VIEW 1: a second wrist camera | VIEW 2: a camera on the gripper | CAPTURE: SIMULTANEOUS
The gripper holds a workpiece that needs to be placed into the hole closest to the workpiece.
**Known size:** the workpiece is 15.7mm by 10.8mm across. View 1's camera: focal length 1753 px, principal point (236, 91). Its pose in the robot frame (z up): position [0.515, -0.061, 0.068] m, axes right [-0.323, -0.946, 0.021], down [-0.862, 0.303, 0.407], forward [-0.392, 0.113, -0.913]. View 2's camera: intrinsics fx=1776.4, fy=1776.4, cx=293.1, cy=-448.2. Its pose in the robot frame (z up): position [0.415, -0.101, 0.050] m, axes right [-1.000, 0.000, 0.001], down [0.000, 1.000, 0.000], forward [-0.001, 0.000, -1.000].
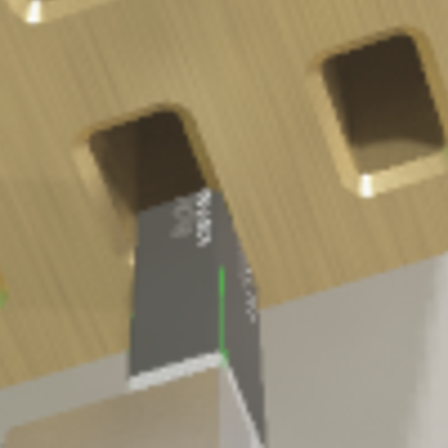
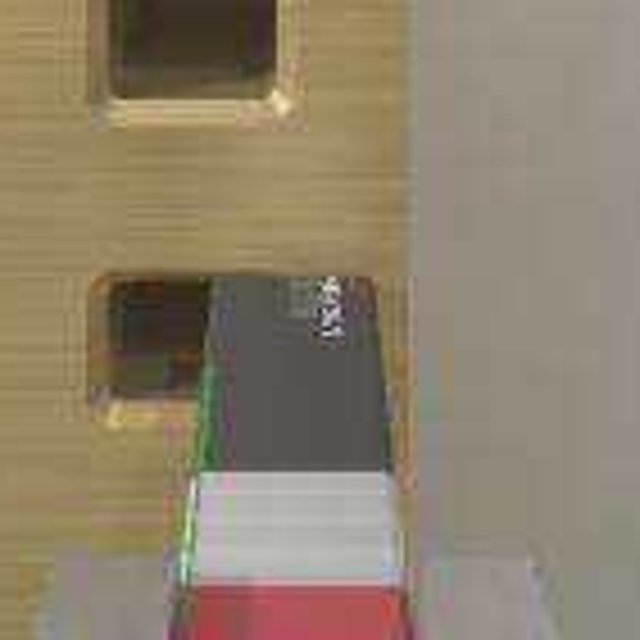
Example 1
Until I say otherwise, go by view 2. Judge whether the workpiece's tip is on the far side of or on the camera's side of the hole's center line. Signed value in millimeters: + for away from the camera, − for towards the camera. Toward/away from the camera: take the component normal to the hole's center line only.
-2.9

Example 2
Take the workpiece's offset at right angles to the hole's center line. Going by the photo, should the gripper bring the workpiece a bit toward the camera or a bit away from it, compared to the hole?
A bit away from the camera, 2.9 mm.

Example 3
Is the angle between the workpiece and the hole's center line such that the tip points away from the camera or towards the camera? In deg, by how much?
0°

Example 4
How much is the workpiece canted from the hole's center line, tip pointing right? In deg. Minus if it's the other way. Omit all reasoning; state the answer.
0

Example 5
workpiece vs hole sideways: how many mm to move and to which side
9.8 mm, left

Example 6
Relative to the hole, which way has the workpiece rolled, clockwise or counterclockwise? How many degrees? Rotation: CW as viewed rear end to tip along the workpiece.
0°

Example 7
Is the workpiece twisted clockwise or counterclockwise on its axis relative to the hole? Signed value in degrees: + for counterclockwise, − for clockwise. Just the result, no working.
0

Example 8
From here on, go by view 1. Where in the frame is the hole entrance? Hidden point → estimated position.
(153, 185)

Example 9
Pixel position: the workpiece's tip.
(197, 252)

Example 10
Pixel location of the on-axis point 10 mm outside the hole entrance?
(151, 224)

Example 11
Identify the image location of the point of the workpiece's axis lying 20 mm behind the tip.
(197, 339)

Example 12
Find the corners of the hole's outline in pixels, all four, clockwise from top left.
(82, 141), (175, 112), (221, 228), (131, 256)

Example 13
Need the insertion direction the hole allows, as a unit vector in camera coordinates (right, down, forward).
[-0.02, -0.41, 0.91]

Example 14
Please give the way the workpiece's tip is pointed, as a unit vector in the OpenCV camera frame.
[-0.02, -0.41, 0.91]

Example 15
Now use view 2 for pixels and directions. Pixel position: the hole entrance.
(191, 349)

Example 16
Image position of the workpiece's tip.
(293, 331)

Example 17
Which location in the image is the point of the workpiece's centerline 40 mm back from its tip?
(293, 569)

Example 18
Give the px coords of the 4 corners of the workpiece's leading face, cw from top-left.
(212, 275), (374, 275), (374, 387), (212, 387)

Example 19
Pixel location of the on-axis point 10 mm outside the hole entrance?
(184, 398)

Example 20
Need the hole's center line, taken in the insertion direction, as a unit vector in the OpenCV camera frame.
[0.00, 0.00, 1.00]

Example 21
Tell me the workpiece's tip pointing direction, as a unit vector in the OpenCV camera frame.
[0.00, 0.00, 1.00]

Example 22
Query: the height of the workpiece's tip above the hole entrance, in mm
1.2 mm

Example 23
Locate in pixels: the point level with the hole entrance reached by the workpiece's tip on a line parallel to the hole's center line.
(293, 325)

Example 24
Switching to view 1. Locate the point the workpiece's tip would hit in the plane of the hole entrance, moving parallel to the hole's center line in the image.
(197, 247)

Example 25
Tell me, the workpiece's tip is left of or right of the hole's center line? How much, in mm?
Right, 5.6 mm

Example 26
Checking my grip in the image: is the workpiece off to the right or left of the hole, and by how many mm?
Right, 5.6 mm
